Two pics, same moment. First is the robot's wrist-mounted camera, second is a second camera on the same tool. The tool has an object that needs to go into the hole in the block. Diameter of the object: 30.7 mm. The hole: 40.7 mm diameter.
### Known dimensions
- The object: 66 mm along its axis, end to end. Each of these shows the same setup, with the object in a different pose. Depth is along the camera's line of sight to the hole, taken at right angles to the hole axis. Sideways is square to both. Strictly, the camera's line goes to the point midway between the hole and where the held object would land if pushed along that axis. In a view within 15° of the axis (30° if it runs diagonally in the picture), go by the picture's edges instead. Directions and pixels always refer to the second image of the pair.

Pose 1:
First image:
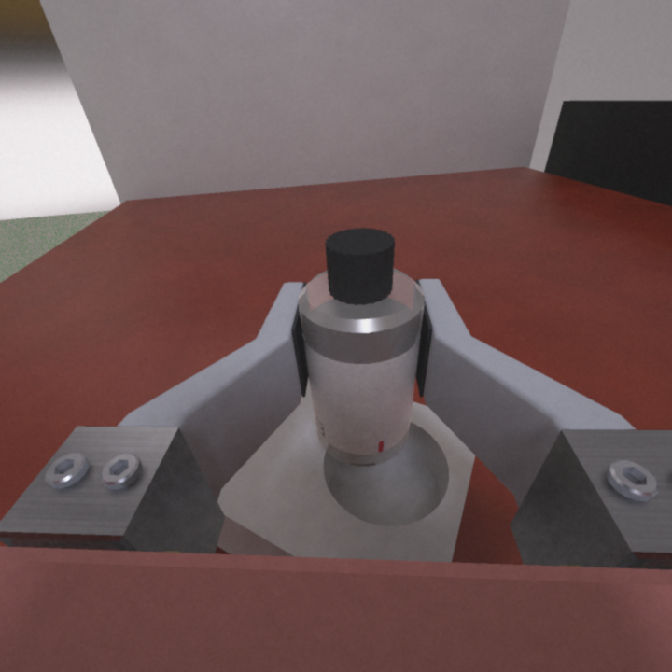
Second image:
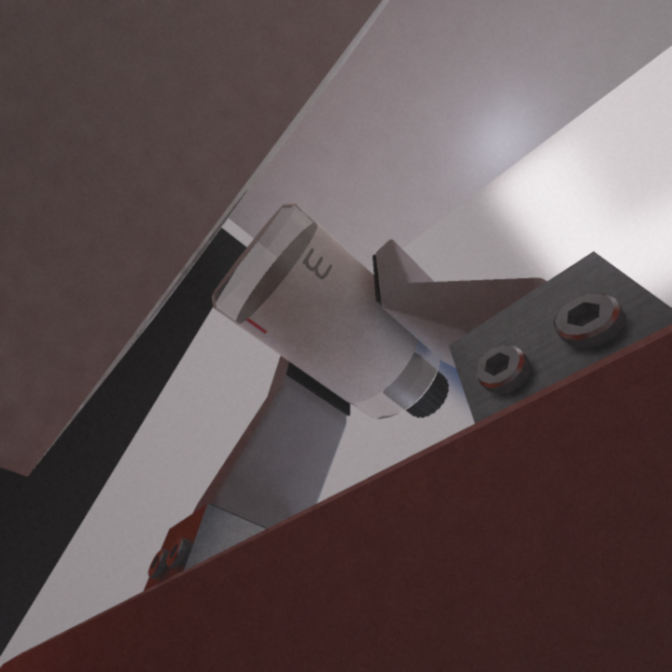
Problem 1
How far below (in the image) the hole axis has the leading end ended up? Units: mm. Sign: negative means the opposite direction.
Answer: -10
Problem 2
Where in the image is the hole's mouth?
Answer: [190, 266]

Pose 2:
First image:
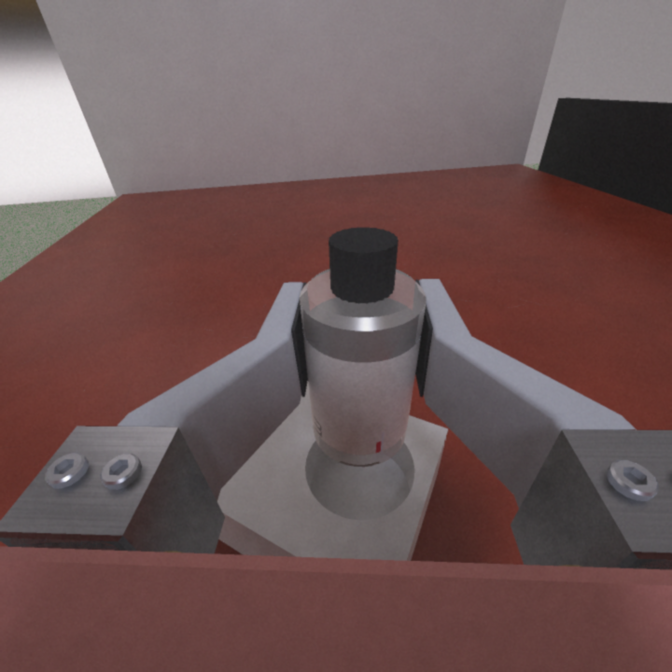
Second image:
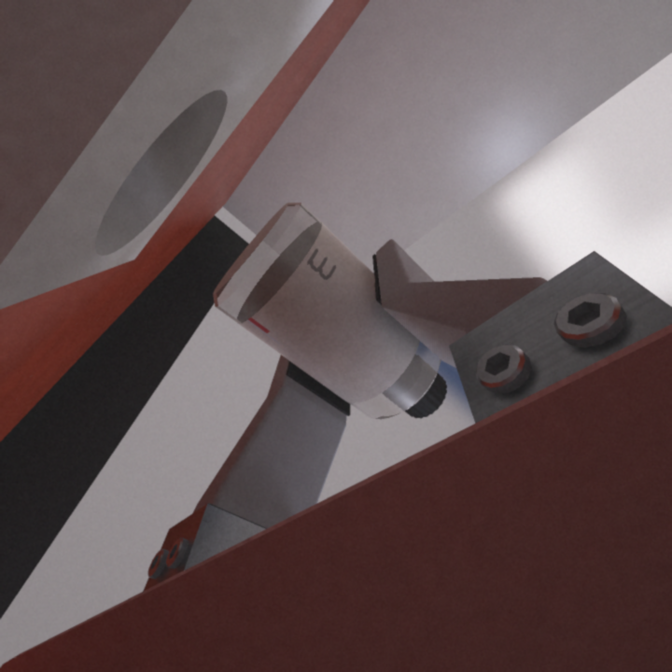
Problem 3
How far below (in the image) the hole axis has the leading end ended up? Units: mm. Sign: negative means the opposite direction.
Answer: 0
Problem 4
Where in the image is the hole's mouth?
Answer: [165, 178]

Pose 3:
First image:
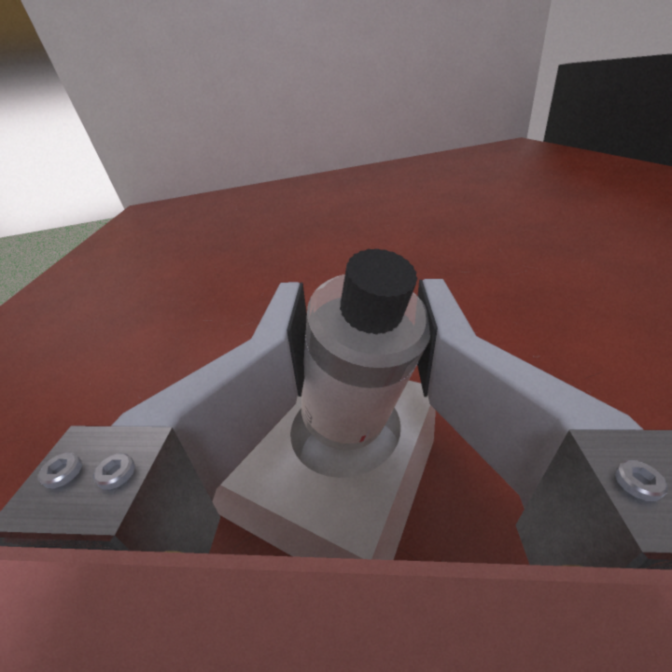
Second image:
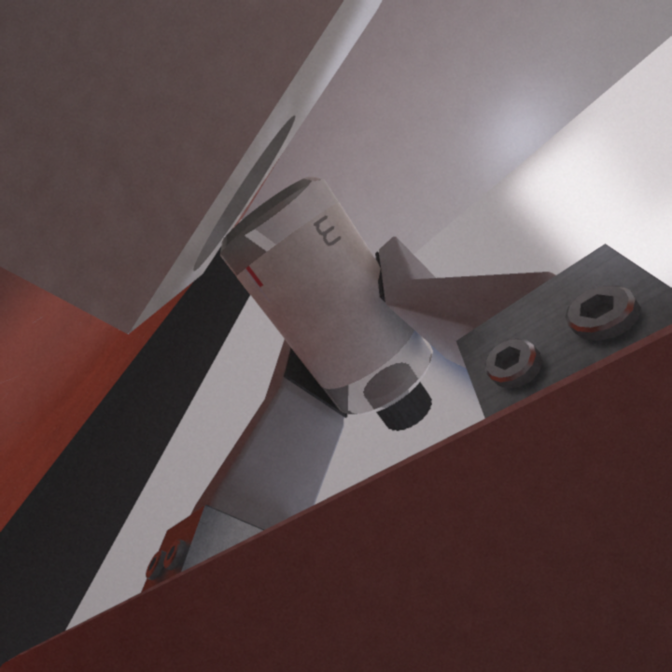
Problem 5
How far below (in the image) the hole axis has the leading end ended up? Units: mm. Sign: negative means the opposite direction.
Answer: -1
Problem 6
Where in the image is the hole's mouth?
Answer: [243, 197]

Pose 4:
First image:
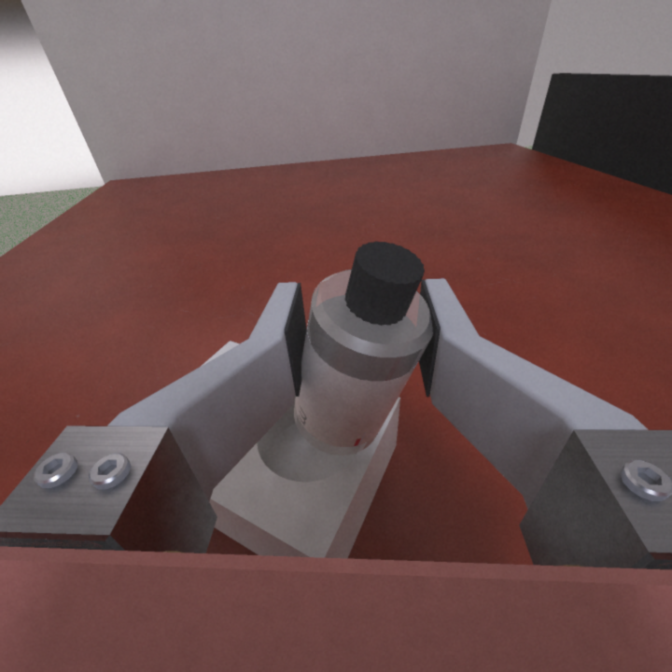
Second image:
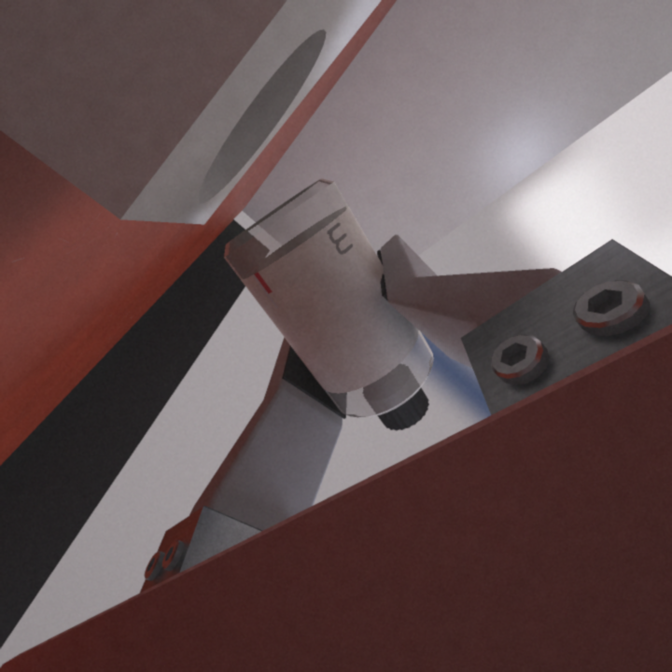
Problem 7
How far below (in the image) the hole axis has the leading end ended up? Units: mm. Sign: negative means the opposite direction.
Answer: 11
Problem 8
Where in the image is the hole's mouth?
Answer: [260, 126]

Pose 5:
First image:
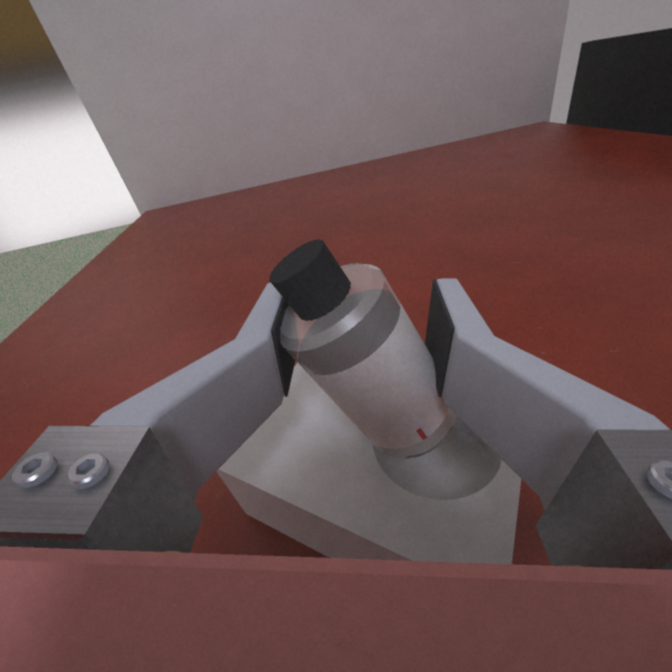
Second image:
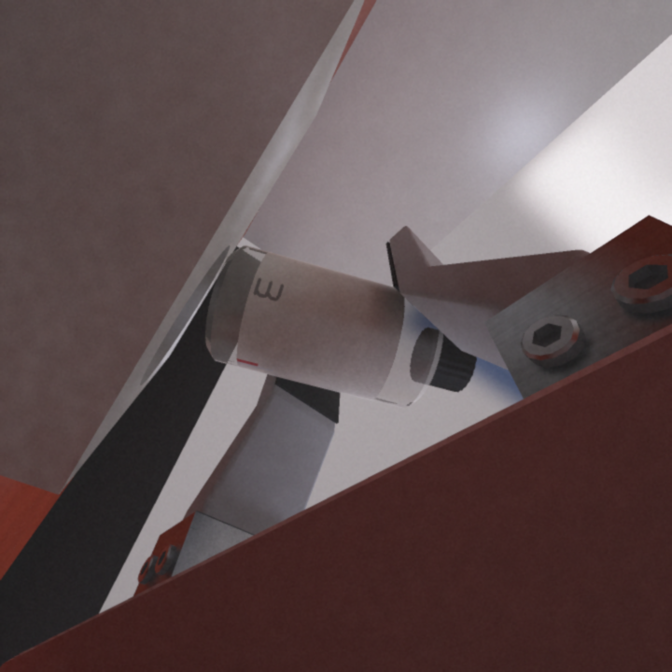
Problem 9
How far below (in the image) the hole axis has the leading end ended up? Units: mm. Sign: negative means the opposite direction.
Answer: -7
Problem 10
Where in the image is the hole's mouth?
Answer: [187, 313]

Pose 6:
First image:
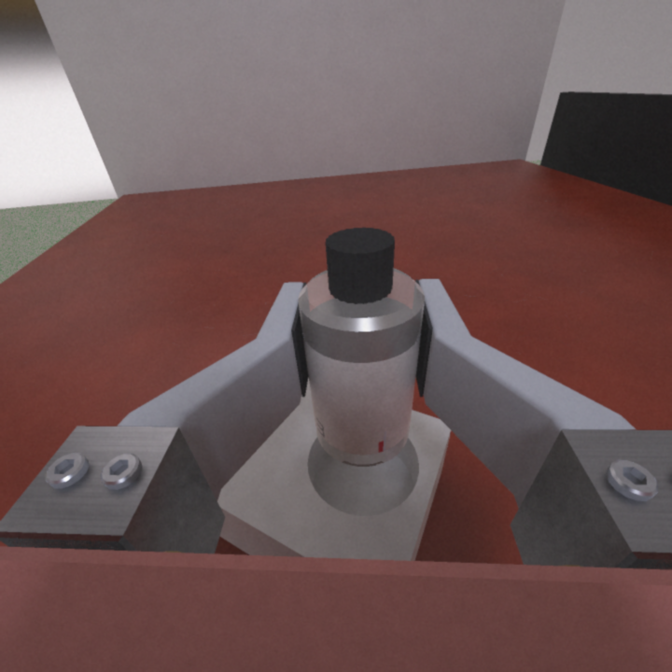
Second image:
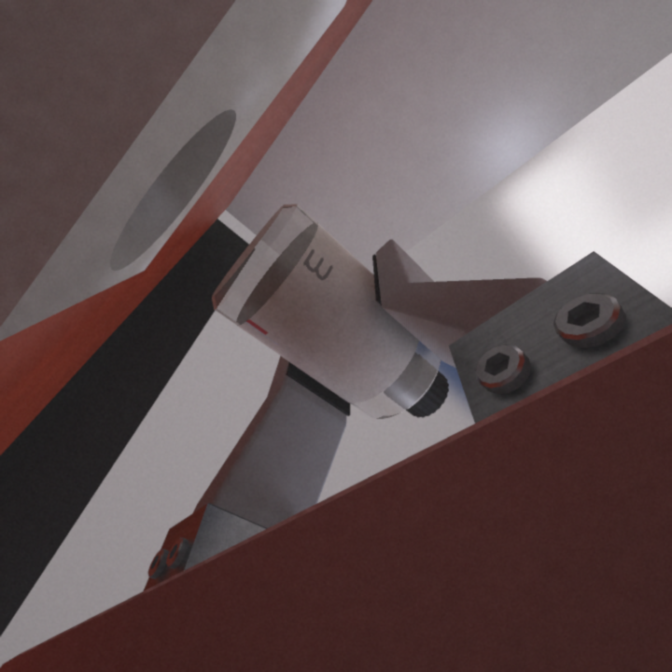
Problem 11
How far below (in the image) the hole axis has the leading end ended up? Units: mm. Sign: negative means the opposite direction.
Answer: 0
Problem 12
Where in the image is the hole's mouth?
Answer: [176, 194]
